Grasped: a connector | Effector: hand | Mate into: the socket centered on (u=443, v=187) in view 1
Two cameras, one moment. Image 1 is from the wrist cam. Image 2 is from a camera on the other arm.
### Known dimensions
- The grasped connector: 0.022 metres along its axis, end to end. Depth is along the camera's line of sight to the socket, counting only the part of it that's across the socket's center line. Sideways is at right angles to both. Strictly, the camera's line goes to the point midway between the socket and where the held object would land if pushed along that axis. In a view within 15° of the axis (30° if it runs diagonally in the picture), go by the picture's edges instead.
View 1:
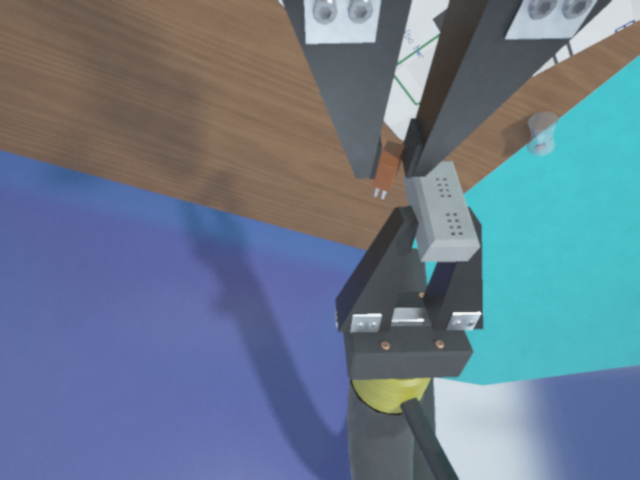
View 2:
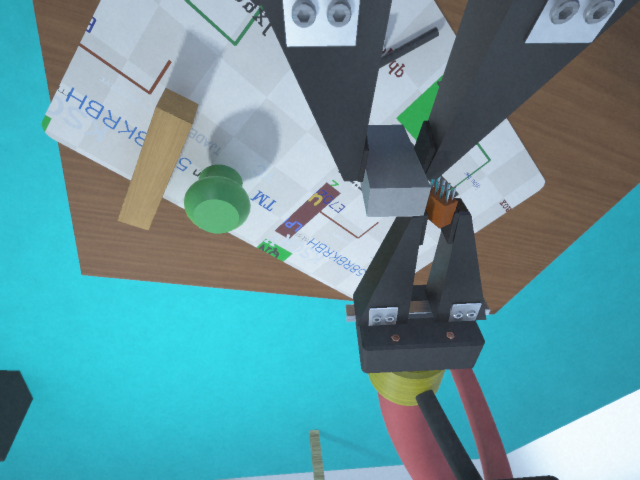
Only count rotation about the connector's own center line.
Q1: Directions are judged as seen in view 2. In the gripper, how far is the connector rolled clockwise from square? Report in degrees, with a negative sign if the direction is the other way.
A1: -26
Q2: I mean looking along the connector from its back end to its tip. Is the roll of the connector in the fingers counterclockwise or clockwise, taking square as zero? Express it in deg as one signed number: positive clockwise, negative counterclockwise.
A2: 26
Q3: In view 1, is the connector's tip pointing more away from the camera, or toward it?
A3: away
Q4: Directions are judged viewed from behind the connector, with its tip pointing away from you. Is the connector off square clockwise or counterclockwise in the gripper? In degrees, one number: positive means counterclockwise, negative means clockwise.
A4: -26
